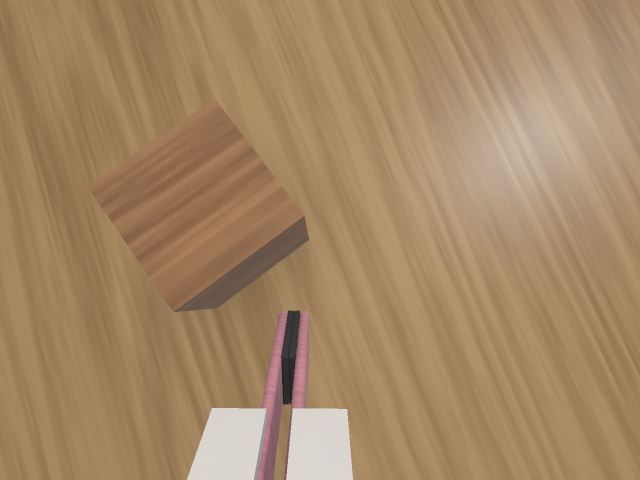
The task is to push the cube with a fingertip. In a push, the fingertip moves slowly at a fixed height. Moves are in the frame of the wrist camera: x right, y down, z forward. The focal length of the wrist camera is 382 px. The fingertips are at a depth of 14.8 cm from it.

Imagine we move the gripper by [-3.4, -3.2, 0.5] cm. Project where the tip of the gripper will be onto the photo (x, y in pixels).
[209, 249]

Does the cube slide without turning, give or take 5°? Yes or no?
No

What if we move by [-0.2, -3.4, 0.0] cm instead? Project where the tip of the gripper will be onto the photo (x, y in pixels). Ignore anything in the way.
[288, 244]

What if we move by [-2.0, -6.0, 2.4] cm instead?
[254, 184]

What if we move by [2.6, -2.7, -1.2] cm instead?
[366, 265]

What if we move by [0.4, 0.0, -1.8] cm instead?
[303, 344]

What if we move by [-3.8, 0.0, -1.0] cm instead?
[187, 338]

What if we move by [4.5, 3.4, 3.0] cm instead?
[395, 388]
